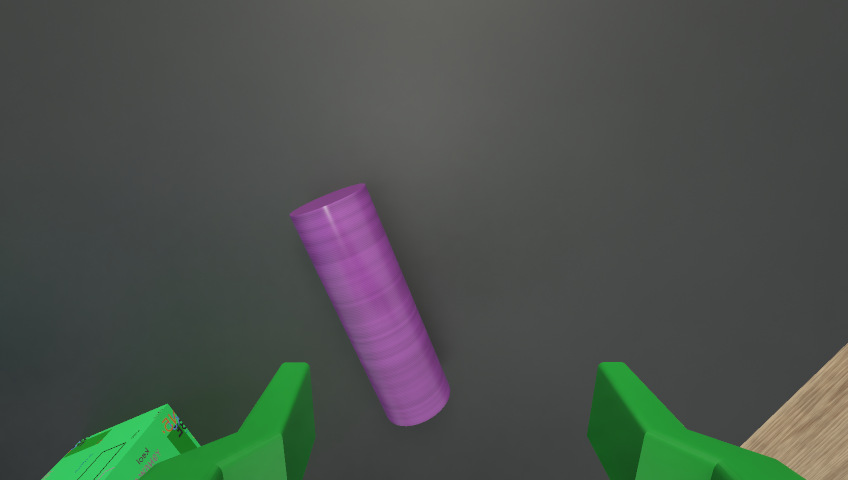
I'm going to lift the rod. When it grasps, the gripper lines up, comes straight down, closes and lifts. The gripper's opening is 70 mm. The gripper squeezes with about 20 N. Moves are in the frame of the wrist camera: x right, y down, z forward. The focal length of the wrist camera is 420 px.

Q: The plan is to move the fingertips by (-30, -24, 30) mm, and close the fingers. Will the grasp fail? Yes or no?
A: Yes
